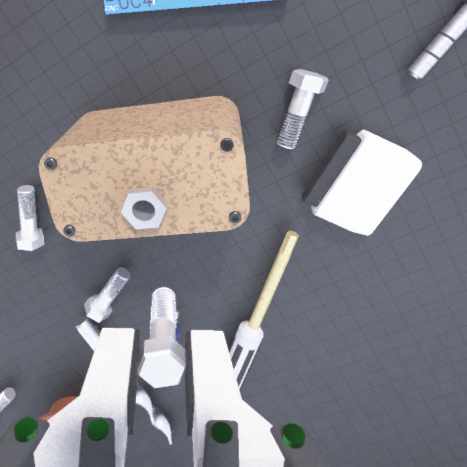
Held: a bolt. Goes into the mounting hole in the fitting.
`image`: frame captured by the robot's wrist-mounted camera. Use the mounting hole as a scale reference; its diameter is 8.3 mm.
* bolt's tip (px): x=163, y=296
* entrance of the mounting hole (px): x=143, y=210
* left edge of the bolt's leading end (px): x=152, y=294
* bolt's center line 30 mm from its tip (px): x=161, y=369
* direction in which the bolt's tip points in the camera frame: [0.00, -0.37, 0.93]
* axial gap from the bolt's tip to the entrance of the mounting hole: 16 mm
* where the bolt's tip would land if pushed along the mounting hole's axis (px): x=168, y=267
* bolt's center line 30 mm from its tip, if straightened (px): x=150, y=370

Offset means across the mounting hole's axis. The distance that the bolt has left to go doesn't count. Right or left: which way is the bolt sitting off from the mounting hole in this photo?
right

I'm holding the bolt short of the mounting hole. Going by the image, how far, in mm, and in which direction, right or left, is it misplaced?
14 mm, right

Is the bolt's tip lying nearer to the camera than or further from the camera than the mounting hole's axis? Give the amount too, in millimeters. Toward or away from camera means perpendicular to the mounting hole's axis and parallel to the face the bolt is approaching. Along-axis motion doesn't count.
further, 21 mm

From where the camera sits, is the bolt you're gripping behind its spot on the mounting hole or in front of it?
Behind

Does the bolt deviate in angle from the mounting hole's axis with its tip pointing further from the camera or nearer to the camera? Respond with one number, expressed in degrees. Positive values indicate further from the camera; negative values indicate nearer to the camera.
3

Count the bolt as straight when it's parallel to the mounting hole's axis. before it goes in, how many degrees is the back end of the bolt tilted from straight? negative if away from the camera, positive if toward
+3°
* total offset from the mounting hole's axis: 25 mm
